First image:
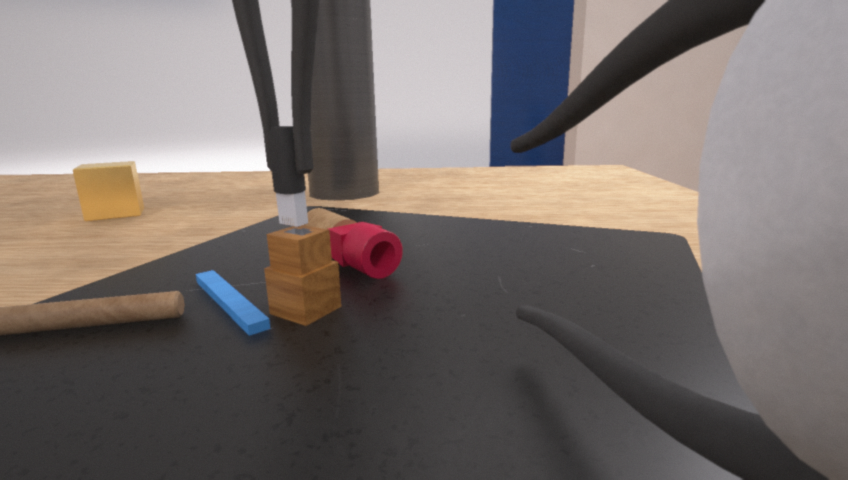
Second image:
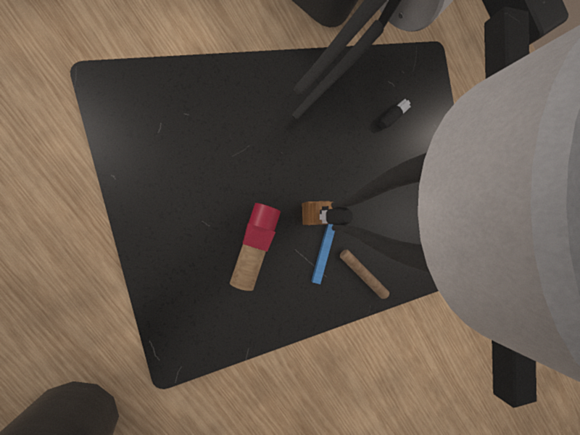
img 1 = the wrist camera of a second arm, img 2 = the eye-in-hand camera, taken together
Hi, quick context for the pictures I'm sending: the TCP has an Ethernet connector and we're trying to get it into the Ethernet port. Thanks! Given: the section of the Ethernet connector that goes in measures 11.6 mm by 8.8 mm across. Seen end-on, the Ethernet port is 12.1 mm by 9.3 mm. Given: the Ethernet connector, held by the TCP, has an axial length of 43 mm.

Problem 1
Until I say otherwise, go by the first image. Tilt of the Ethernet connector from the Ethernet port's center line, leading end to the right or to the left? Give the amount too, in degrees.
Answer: right, 1 degree
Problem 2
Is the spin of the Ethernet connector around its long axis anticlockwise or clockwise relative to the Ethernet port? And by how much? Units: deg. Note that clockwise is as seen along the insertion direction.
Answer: 0 degrees
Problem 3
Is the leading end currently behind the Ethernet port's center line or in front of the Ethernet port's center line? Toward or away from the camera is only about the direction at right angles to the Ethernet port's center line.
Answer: behind
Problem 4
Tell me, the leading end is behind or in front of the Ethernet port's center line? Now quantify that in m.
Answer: behind, 0.004 m
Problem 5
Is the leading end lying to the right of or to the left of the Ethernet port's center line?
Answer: left
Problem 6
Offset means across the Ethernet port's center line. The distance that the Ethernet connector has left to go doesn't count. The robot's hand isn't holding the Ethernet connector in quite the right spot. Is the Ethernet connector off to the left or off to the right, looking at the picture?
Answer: It's off to the left.
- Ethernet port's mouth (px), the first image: [298, 231]
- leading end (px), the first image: [293, 223]
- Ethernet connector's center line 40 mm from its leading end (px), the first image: [283, 134]
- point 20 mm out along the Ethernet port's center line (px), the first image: [293, 188]
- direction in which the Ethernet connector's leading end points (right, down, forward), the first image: [0.03, 0.95, 0.31]
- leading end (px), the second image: [325, 216]
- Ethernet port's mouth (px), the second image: [325, 212]
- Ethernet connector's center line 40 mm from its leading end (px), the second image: [345, 216]
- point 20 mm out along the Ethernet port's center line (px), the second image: [334, 211]
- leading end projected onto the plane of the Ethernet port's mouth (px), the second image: [323, 216]
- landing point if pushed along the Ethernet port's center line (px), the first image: [294, 229]
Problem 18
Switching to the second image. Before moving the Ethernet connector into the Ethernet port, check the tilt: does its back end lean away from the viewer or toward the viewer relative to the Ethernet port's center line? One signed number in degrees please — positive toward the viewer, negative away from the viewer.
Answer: -1
